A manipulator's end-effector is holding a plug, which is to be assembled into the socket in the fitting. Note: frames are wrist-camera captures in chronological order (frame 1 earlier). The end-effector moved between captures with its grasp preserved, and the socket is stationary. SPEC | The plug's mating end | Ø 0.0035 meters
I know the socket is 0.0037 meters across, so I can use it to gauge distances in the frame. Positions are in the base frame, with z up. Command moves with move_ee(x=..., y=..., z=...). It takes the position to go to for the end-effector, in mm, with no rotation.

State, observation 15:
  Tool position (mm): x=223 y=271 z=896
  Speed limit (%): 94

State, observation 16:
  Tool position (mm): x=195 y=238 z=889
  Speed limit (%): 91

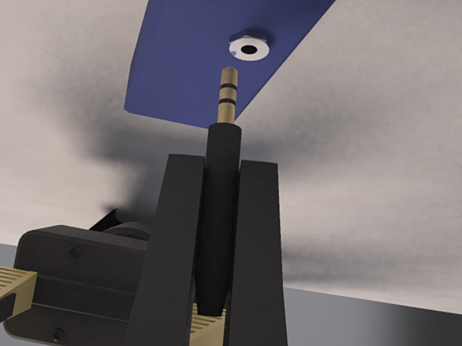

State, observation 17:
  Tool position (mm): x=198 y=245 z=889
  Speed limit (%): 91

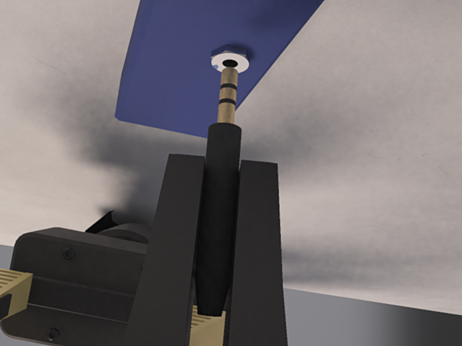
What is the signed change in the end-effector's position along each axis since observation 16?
x=3 y=7 z=0
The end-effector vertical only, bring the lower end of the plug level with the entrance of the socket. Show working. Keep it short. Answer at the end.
Now at x=198 y=245 z=889
Move by x=0 y=0 z=-7
x: 198 + 0 = 198
y: 245 + 0 = 245
z: 889 - 7 = 882
So: move_ee(x=198, y=245, z=882)
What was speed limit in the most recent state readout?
91%
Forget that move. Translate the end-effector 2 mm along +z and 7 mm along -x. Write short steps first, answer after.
Now at x=198 y=245 z=889
Move by x=-7 y=0 z=2
x: 198 - 7 = 191
y: 245 + 0 = 245
z: 889 + 2 = 891
So: move_ee(x=191, y=245, z=891)
